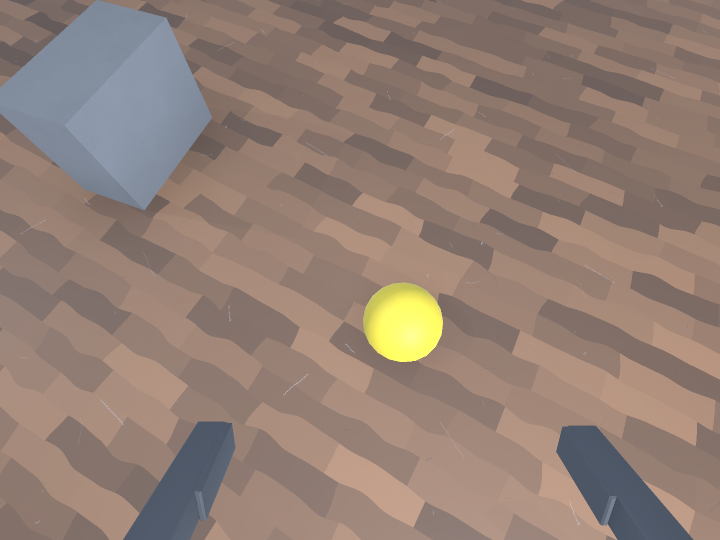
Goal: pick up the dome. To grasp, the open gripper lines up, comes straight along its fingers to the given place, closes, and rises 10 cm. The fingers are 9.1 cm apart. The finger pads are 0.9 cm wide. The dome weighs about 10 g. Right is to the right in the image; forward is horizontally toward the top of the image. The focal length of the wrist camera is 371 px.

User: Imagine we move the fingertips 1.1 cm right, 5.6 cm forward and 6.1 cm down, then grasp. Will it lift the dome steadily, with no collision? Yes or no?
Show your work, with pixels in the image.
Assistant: Open fingertips: (310, 312) and (495, 314)
Their height above the table: 0.8 cm
Way in: clear.
The fingers overlap it by 1.6 cm from their tips.
Width at the pads: 3.8 cm
Once gripped, the pads press on it about 15° from head-on.
Weight: about 10 g
Center of mass: (404, 317)
The pads can hold that.
Answer: Yes

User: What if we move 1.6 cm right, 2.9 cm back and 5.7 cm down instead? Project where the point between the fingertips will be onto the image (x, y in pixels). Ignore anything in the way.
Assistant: (428, 520)

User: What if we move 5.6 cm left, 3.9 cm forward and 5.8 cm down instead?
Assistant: (261, 346)

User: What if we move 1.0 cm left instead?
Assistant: (360, 435)
